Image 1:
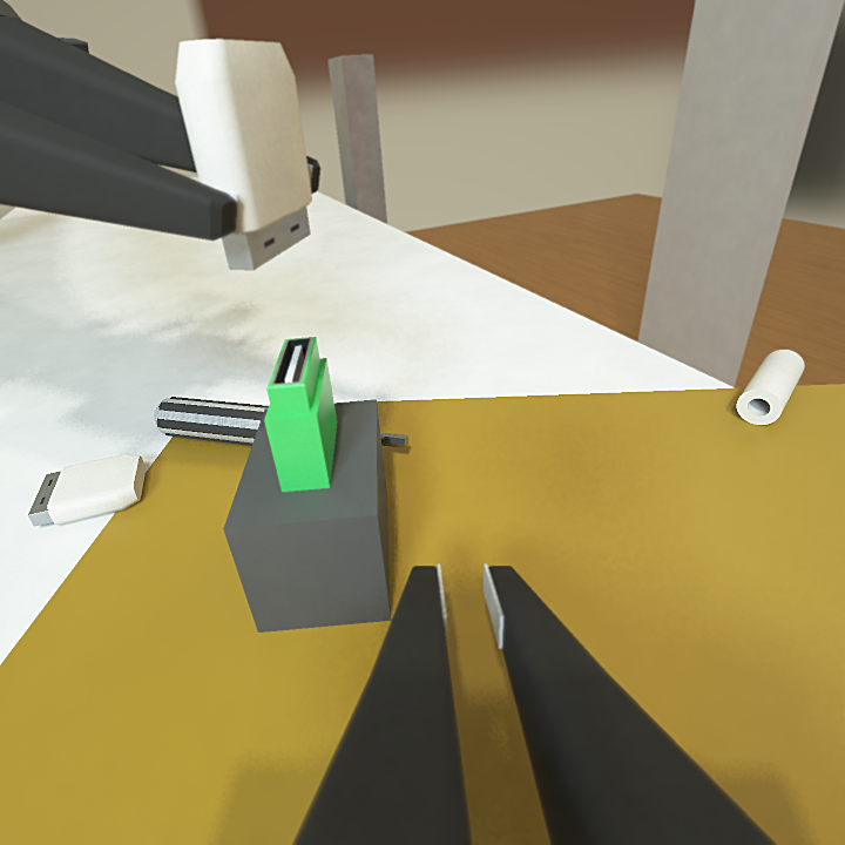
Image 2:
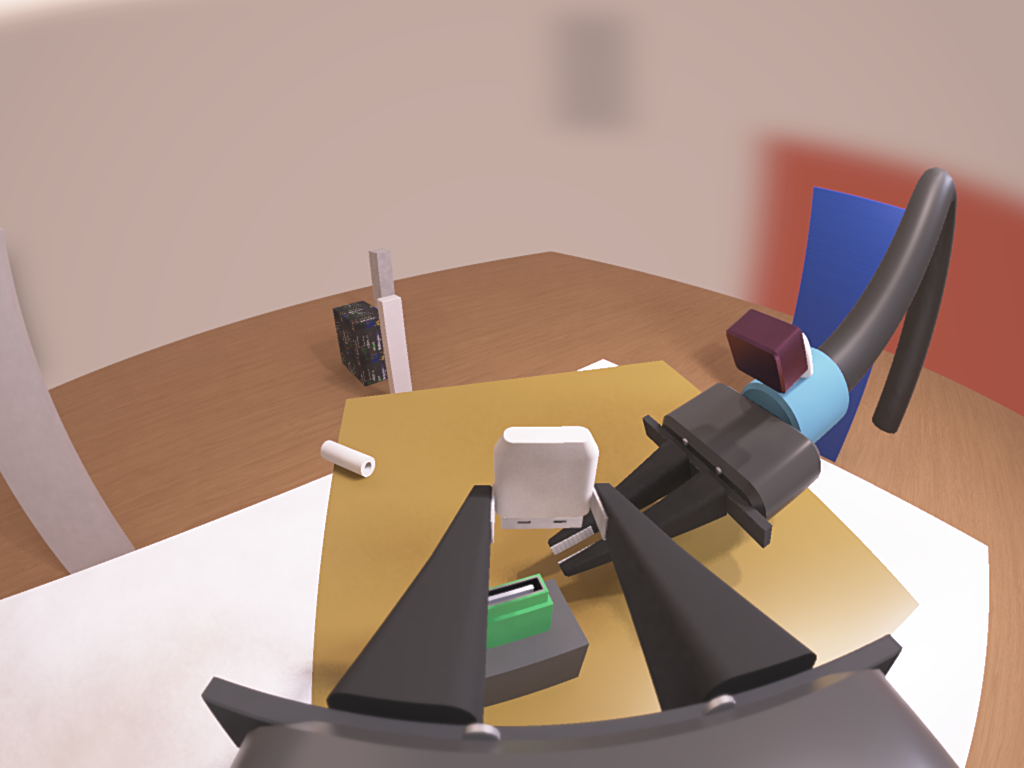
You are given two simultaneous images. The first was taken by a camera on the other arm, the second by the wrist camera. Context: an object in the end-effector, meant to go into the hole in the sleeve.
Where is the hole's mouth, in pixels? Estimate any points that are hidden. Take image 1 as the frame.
(293, 359)
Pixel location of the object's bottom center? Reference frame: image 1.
(273, 250)
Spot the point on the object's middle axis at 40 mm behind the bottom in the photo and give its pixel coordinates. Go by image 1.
(234, 44)
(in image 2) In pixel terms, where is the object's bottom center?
(541, 522)
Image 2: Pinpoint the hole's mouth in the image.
(506, 593)
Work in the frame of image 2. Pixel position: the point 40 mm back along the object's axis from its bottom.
(547, 435)
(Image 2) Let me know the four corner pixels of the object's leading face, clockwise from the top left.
(501, 517), (579, 515), (581, 527), (501, 529)
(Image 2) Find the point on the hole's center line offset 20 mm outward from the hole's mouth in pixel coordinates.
(505, 565)
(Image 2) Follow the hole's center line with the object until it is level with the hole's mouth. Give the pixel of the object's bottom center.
(537, 576)
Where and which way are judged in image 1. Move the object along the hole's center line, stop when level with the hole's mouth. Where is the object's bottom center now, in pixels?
(299, 382)
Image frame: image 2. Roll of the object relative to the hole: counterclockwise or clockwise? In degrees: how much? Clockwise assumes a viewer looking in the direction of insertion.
Clockwise, 18 degrees
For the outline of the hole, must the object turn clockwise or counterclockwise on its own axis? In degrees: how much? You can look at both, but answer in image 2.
Counterclockwise, 18 degrees
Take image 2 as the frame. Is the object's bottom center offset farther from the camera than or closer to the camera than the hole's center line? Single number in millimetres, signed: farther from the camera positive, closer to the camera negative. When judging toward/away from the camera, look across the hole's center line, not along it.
9
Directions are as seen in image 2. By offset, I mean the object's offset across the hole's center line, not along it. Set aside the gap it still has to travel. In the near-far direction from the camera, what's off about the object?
It's too far from the camera.
